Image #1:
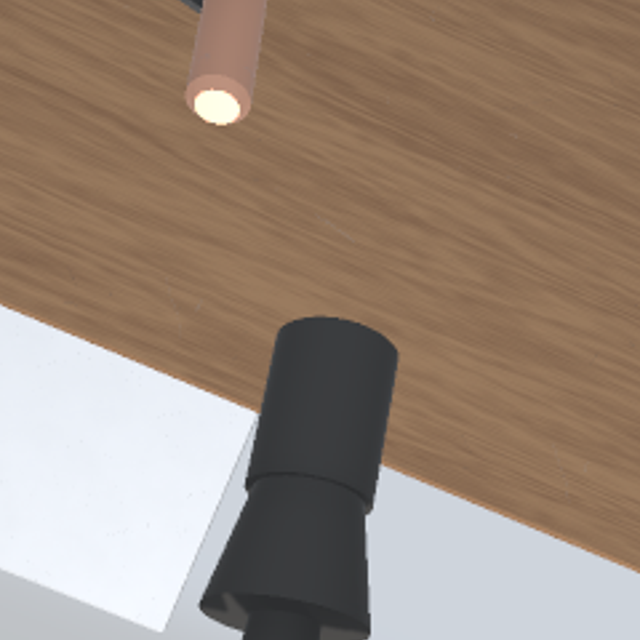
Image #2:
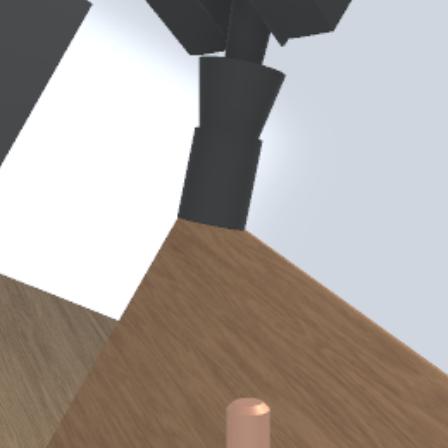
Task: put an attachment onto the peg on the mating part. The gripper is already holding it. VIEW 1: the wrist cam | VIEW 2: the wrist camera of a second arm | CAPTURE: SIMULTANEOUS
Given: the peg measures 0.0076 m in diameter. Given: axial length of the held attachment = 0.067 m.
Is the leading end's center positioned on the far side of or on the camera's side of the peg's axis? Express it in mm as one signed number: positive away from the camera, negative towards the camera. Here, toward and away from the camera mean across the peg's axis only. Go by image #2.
15
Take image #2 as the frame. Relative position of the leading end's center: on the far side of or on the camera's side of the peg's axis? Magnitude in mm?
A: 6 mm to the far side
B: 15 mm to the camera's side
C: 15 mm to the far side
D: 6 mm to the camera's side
C
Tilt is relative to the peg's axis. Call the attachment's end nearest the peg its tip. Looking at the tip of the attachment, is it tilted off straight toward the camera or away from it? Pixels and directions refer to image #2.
Toward
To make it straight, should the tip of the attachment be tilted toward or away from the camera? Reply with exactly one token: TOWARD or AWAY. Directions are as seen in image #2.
AWAY
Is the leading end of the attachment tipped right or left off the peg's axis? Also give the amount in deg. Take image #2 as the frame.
11.3° left
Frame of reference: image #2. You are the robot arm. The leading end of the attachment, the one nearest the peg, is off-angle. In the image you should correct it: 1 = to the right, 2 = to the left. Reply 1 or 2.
1
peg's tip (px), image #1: (217, 107)
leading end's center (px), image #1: (338, 345)
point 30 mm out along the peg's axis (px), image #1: (181, 311)
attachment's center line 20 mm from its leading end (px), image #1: (304, 520)
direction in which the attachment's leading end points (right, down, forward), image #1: [0.14, -0.91, 0.39]
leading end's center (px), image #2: (210, 224)
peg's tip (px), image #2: (248, 402)
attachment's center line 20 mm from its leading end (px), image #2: (231, 121)
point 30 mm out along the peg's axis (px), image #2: (248, 229)
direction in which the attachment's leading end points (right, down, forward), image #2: [-0.20, 0.98, -0.01]
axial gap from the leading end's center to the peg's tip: 30 mm
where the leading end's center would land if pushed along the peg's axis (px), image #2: (211, 379)
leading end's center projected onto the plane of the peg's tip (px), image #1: (356, 145)
